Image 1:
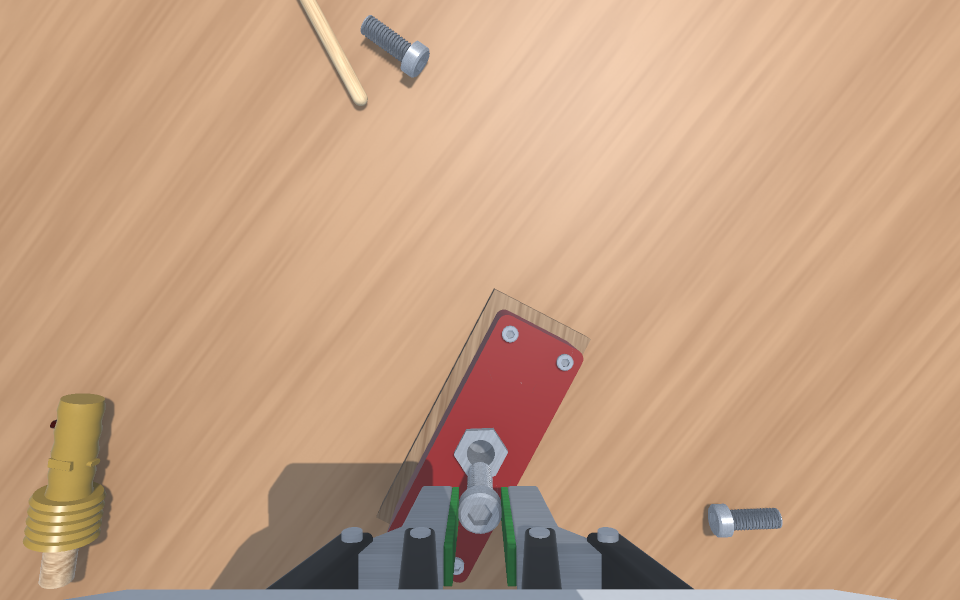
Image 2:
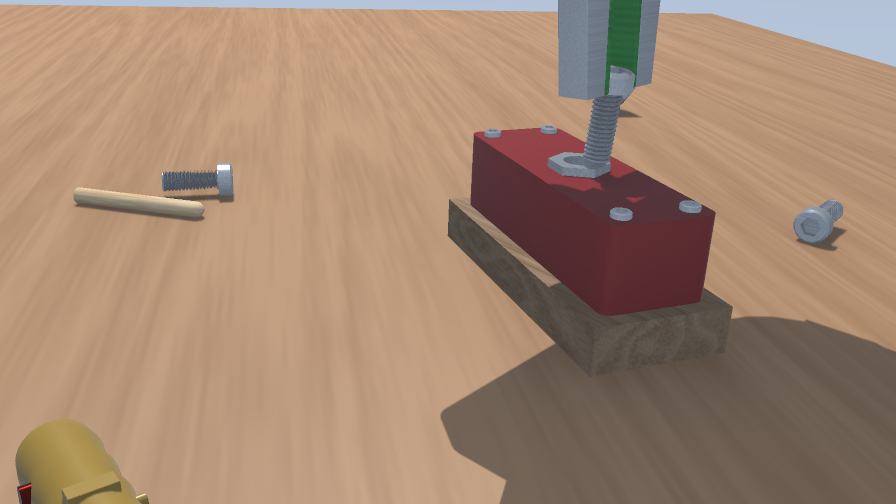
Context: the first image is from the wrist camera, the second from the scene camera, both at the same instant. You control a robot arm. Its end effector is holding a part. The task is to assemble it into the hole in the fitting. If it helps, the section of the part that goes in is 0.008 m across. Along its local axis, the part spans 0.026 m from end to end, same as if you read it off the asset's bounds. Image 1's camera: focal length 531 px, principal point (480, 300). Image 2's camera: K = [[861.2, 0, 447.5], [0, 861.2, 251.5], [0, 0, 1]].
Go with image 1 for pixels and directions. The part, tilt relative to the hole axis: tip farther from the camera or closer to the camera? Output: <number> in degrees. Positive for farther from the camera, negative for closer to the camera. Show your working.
If it were straight, the part would be seen about 21° from end-on
It's seen about 26° from end-on
Its back end leans 26 - 21 = 5° farther from the camera, so its tip points closer to the camera
=> -5

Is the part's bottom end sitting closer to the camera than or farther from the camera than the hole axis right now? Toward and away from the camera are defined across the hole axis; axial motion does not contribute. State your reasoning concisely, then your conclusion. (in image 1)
Image 1: tip at (480, 472), hole at (480, 453)
Image 2: tip at (596, 159), hole at (579, 160)
Let g be the gap along the axis, d the offset away from image 1's camera, and s the offset to the right in image 1
s ≈ -0.3 mm
In image 1 it looks 5.9 mm out along the axis: 0.33 g + 0.94 d = 5.9
In image 2 it looks 0.8 mm out along the axis: 0.96 g - 0.15 d + 0.24 s = 0.8
Solving: g = 1.8 mm, d = 5.6 mm
=> Farther
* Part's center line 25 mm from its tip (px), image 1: (479, 513)
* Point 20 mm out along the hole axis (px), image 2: (586, 91)
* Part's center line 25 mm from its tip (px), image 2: (612, 72)
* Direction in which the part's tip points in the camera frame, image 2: [-0.10, 0.89, 0.44]
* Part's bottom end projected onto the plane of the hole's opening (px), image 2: (595, 165)
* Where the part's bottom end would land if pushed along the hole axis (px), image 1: (480, 470)

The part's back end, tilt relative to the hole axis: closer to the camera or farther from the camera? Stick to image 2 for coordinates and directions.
Closer

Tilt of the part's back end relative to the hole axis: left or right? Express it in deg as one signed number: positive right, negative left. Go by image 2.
4

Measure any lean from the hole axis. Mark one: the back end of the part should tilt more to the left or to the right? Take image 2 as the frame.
left
